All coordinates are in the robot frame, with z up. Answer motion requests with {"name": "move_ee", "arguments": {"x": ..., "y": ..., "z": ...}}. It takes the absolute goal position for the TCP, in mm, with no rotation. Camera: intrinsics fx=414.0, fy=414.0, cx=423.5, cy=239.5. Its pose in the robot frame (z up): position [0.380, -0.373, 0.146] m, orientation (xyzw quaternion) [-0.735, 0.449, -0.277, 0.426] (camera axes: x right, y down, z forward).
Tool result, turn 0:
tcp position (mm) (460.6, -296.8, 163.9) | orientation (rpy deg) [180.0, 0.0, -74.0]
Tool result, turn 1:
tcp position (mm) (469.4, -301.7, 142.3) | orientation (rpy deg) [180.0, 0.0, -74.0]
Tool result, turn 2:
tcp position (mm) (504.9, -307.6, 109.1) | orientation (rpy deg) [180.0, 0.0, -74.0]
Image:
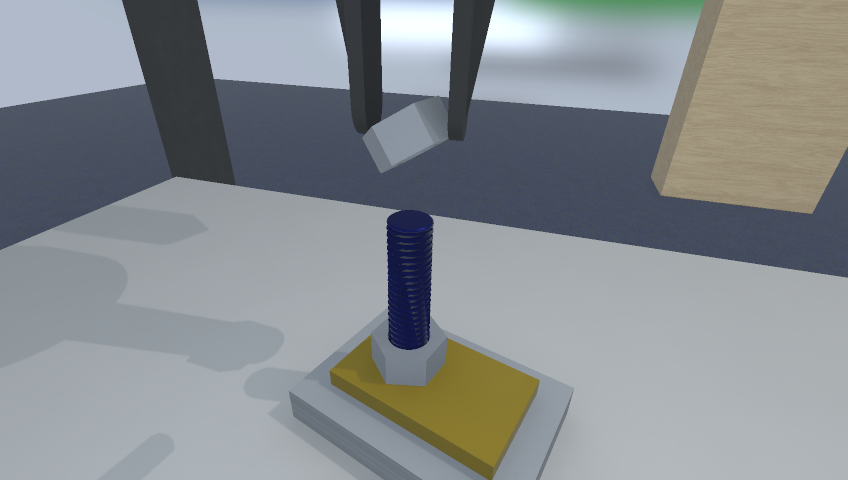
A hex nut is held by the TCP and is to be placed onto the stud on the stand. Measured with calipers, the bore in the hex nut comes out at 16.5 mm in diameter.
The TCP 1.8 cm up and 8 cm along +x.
{"name": "move_ee", "arguments": {"x": 584.9, "y": -307.6, "z": 127.1}}
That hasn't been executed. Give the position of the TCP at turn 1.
(469.4, -301.7, 142.3)
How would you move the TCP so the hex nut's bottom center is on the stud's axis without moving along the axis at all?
{"name": "move_ee", "arguments": {"x": 490.2, "y": -312.5, "z": 109.1}}
